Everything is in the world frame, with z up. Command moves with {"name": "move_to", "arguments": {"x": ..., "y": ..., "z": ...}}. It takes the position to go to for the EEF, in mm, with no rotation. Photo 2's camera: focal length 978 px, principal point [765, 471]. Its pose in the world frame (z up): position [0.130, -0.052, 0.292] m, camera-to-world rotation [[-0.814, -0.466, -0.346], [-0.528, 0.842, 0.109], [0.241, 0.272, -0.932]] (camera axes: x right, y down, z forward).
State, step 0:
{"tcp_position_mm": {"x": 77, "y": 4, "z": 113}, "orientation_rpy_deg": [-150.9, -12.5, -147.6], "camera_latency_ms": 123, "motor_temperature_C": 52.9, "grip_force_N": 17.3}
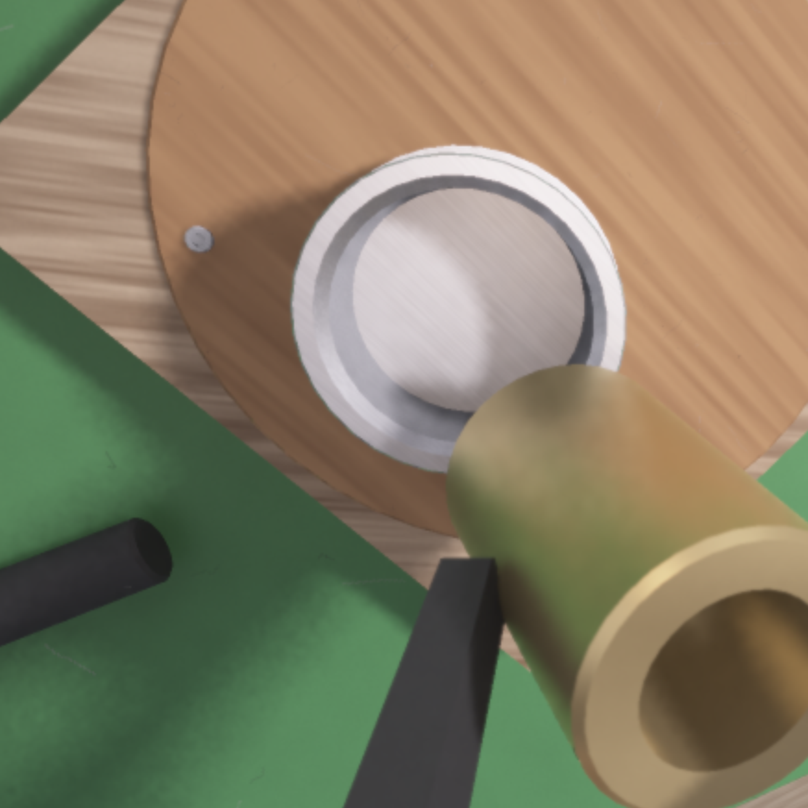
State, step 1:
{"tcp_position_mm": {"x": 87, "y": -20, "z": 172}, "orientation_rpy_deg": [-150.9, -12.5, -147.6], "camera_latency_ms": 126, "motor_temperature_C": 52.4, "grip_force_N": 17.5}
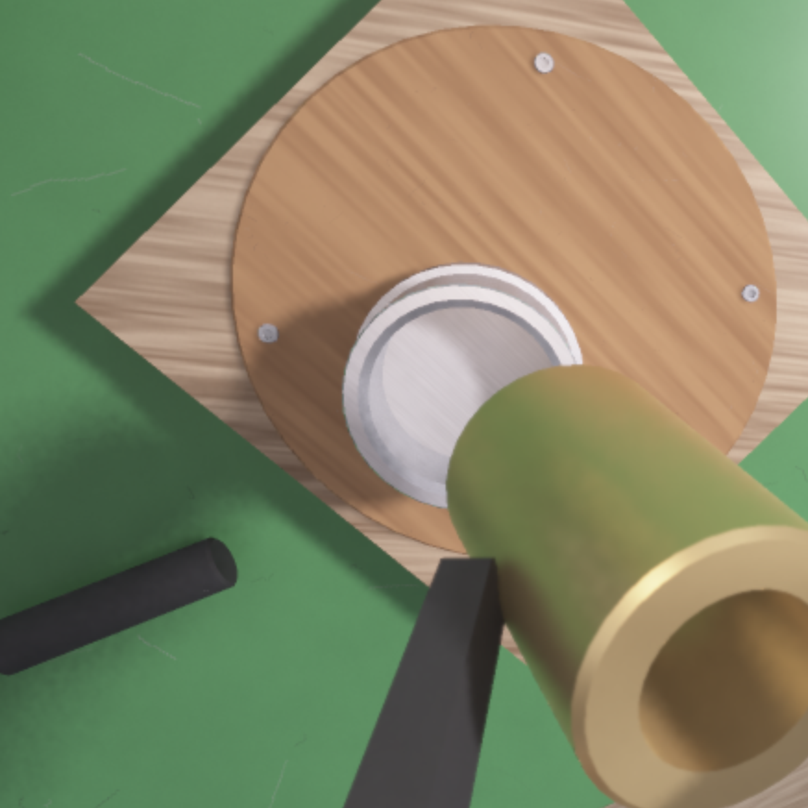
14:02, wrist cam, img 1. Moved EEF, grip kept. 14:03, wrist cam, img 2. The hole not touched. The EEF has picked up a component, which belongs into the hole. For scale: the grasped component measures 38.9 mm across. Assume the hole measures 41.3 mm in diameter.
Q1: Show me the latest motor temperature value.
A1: 52.4 C
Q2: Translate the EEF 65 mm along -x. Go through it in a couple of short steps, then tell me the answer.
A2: Now at {"x": 87, "y": -20, "z": 172}
Move by {"x": -65, "y": 0, "z": 0}
x: 87 - 65 = 22
y: -20 + 0 = -20
z: 172 + 0 = 172
So: {"name": "move_to", "arguments": {"x": 22, "y": -20, "z": 172}}
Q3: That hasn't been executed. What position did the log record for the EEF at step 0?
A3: {"x": 77, "y": 4, "z": 113}
